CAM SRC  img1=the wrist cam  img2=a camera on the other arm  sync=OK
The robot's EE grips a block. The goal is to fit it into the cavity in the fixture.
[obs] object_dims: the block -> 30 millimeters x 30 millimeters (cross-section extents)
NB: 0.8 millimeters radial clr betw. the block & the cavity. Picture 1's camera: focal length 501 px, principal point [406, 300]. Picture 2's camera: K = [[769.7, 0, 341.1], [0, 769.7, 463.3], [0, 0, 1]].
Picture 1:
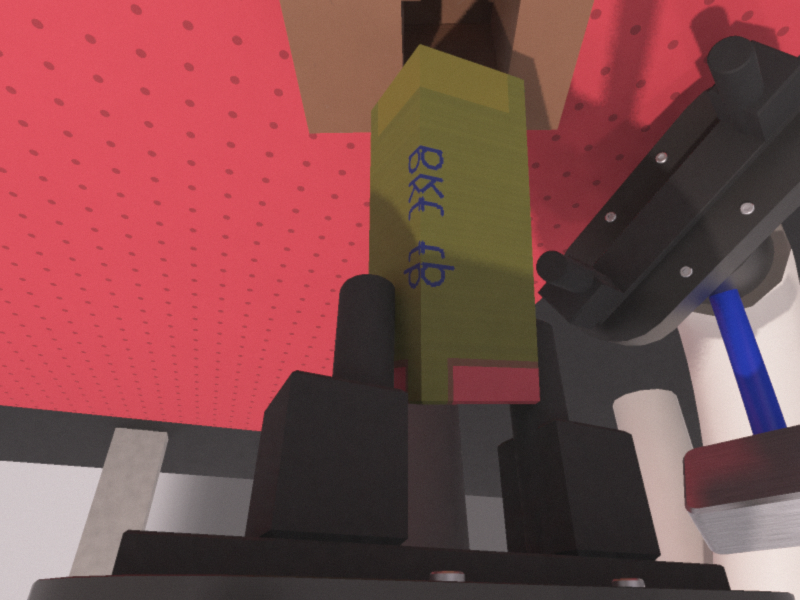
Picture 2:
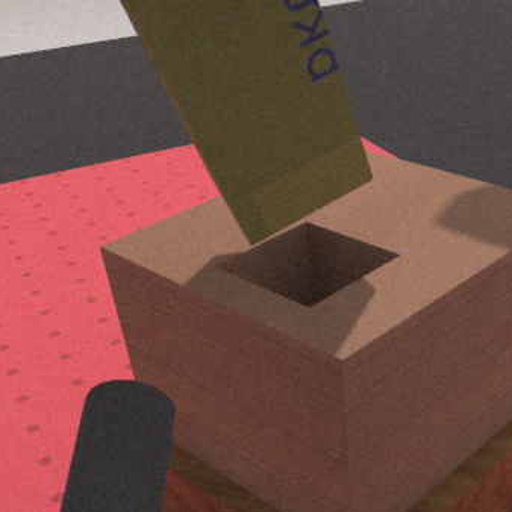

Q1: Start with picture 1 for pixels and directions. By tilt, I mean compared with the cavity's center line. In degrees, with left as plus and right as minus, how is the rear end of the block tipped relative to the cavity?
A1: +3.0°

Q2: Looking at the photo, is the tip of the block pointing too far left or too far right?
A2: It's pointing too far right.

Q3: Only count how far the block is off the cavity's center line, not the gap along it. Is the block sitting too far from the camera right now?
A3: No

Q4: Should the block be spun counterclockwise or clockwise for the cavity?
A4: Counterclockwise

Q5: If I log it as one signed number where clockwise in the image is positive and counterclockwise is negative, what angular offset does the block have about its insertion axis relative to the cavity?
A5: 26.9°

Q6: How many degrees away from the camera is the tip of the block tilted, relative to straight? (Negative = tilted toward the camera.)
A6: -21.0°

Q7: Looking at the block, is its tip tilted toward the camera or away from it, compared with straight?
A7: toward
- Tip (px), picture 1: [443, 93]
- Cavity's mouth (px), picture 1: [456, 56]
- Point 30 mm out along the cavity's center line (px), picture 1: [463, 124]
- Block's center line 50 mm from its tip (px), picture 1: [446, 273]
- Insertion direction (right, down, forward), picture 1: [0.00, -0.84, 0.53]
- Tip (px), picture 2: [289, 180]
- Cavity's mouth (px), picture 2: [307, 260]
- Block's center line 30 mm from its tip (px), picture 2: [236, 55]
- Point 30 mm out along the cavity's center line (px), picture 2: [297, 130]
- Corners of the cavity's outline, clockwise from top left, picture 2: [213, 266], [306, 221], [401, 255], [309, 307]
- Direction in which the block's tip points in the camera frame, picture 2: [0.29, 0.52, 0.80]
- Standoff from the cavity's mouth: 18.0 mm
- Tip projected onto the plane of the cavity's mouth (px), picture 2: [295, 254]
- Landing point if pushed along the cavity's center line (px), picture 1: [441, 54]

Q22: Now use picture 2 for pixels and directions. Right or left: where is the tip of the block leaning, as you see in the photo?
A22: right

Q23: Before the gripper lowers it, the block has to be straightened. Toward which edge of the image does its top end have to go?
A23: Right
